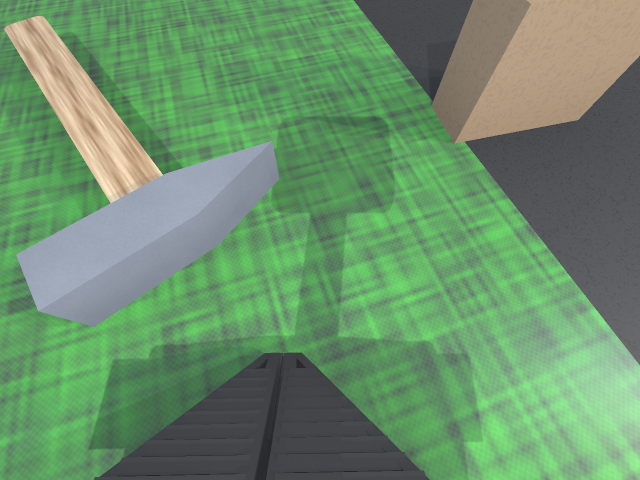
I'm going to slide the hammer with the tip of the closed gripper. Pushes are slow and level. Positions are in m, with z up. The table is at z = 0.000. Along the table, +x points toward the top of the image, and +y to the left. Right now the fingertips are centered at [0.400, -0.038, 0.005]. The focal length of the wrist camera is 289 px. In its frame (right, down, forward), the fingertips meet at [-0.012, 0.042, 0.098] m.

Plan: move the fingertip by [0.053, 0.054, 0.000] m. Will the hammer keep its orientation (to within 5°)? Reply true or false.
true
